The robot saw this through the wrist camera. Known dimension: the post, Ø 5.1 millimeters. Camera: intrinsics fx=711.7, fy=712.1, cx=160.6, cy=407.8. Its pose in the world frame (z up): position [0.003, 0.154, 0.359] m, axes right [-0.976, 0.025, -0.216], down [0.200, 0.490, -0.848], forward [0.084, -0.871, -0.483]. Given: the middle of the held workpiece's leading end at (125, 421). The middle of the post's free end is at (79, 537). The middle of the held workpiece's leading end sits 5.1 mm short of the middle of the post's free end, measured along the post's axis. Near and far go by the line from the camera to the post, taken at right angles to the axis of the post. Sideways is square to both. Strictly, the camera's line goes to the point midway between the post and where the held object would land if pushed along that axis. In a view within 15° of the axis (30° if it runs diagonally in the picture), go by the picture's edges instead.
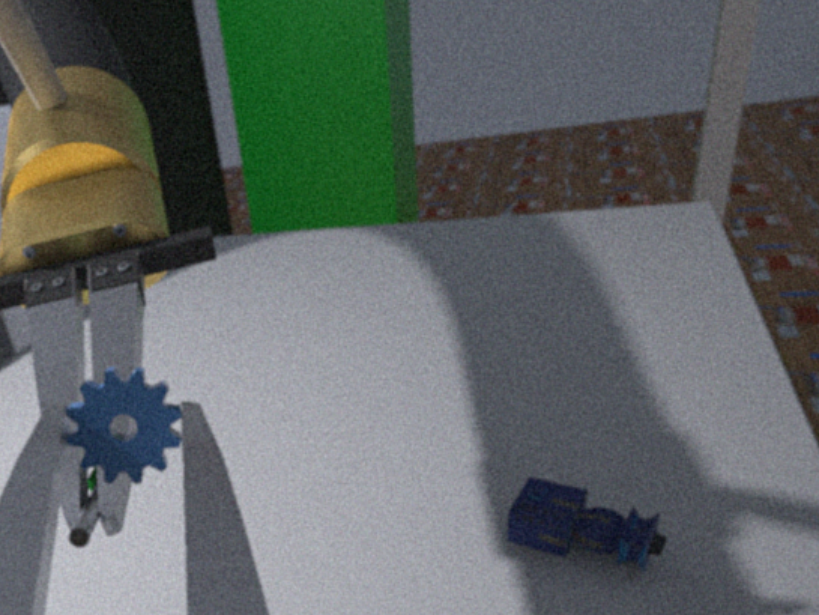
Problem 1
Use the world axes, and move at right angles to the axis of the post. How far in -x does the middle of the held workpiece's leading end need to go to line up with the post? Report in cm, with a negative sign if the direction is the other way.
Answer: -1.8

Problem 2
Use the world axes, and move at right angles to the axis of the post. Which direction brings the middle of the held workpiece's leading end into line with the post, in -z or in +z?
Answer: -z

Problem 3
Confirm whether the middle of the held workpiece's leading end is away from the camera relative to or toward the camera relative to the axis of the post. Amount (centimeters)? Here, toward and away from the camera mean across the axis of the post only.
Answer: toward, 3.1 cm

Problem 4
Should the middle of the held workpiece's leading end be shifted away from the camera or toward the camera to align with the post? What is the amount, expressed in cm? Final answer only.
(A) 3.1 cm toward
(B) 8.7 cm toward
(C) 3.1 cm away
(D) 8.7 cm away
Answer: C

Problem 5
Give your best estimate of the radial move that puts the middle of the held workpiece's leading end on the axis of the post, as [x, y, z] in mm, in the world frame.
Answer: [17.7, 9.0, -24.1]

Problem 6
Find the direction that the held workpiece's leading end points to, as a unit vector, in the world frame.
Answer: [0.04, -0.94, -0.35]

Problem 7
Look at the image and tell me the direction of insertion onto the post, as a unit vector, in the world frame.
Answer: [0.00, -0.94, -0.35]

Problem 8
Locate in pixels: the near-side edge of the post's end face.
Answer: (83, 528)

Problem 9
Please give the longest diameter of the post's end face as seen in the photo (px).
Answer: 21 px

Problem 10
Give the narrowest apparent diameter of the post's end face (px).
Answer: 20 px

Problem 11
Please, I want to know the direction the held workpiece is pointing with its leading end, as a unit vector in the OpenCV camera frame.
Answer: [0.01, -0.16, 0.99]

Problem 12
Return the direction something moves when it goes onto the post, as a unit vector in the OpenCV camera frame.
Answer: [0.05, -0.16, 0.99]

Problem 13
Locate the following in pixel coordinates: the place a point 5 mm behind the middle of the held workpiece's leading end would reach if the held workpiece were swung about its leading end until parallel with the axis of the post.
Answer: (123, 426)

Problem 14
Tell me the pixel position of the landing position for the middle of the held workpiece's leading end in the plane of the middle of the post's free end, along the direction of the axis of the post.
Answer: (128, 417)
